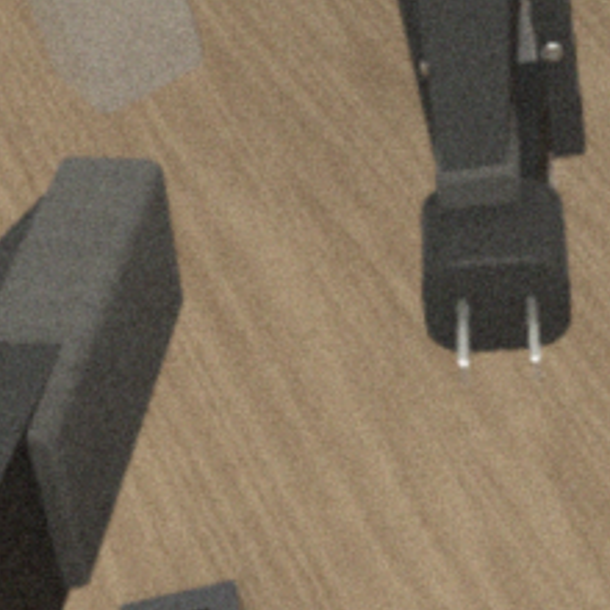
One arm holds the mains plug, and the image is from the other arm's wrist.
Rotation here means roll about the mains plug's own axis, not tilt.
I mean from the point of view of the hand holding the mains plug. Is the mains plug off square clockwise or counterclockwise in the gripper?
counterclockwise
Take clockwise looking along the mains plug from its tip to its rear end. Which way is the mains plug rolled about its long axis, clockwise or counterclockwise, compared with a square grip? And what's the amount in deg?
clockwise, 5°
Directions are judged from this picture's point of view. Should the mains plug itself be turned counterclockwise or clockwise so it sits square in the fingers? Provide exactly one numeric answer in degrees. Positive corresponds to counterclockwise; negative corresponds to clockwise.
5
